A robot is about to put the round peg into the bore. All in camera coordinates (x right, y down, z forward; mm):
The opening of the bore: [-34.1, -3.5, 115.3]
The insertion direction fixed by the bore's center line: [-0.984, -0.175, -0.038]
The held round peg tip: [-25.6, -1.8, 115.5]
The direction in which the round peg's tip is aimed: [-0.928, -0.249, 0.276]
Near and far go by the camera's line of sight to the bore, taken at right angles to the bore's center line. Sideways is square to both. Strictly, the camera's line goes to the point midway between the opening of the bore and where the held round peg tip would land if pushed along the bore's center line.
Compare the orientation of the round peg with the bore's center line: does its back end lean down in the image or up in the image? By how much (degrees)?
5.2° down
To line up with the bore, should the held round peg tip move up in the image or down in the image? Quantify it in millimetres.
0.2 mm up
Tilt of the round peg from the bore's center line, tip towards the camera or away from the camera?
Away
